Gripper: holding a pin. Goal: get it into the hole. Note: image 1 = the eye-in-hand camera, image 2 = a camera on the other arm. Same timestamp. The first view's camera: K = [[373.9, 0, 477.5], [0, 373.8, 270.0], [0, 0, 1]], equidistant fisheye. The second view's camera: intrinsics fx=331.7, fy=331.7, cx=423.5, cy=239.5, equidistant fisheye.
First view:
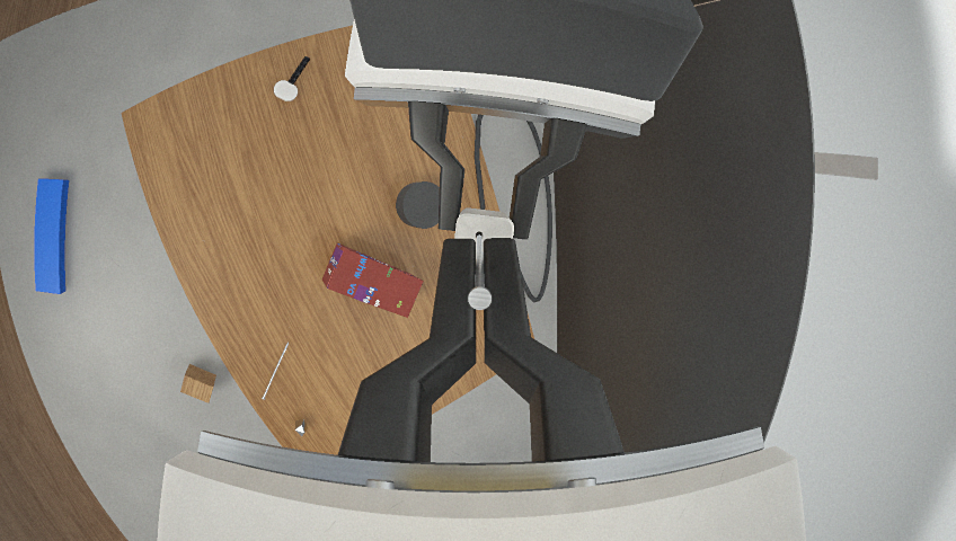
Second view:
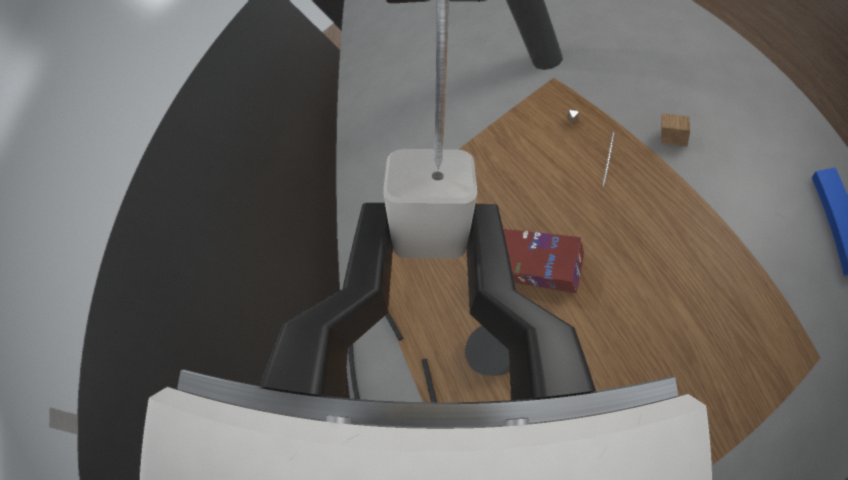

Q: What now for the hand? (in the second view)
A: It's lined up and straight, so push it straight in.
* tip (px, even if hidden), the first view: (479, 236)
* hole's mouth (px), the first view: (479, 235)
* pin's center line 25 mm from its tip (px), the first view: (479, 248)
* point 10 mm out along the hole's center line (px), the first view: (479, 239)
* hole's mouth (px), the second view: (437, 175)
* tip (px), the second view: (438, 168)
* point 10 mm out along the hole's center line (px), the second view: (438, 146)
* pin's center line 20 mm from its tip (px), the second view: (440, 103)
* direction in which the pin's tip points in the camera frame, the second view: [0.01, 0.52, 0.85]
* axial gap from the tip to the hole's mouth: 2.4 mm
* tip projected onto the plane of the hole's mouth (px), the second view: (437, 175)
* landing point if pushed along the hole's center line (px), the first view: (479, 235)
